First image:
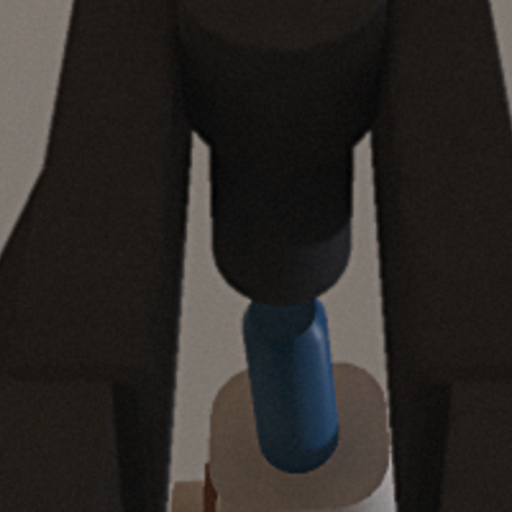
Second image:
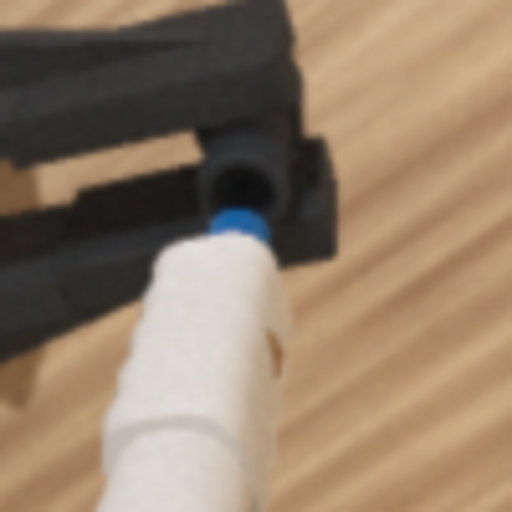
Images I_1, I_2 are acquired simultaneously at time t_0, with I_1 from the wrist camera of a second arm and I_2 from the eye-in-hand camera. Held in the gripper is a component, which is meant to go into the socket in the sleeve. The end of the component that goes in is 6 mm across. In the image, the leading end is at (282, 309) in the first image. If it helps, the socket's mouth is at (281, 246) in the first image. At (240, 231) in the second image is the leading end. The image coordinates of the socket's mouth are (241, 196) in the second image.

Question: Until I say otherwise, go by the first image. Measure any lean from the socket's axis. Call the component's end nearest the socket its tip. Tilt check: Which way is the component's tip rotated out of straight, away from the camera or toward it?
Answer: The tip is rotated 2° away from the camera.
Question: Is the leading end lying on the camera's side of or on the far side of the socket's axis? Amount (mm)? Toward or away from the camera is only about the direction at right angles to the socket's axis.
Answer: Far side, 0.2 mm
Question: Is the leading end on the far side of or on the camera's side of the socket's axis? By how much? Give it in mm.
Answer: Far side, 0.2 mm
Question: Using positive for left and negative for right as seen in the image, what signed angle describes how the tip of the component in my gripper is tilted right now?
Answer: 5°
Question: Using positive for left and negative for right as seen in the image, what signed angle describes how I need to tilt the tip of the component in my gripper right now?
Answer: -5°
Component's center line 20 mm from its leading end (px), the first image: (305, 490)
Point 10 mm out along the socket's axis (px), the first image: (281, 342)
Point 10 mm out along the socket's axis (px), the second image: (236, 251)
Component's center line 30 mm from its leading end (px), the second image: (197, 414)
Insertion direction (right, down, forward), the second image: [0.04, -0.46, 0.89]
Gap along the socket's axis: 6.8 mm
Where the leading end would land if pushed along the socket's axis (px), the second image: (243, 195)
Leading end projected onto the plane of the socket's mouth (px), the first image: (282, 243)
